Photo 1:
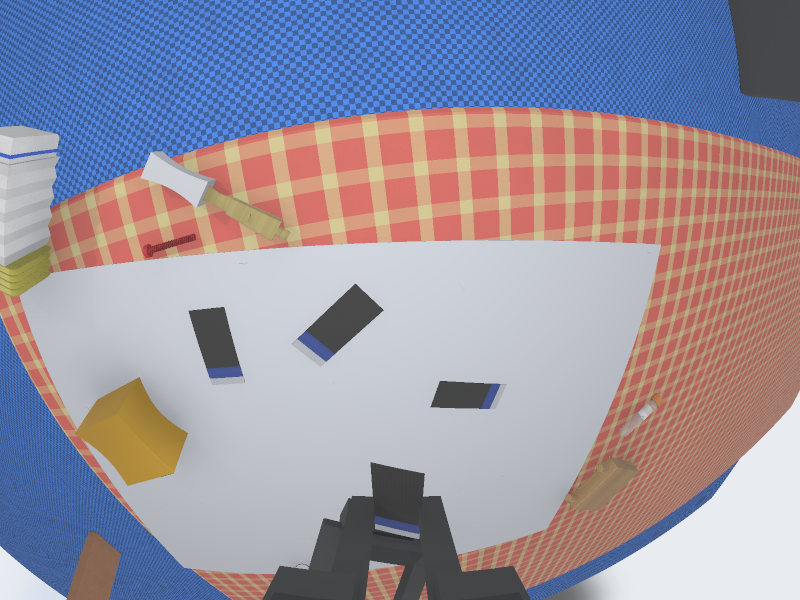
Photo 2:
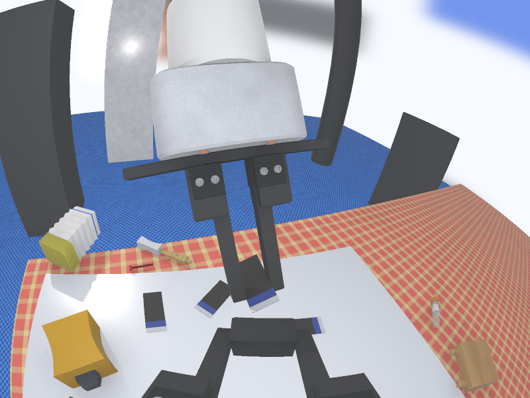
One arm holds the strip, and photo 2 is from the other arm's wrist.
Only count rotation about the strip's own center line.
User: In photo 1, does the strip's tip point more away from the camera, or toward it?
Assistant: Away
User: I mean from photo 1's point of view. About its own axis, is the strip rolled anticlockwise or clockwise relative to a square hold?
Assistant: Clockwise
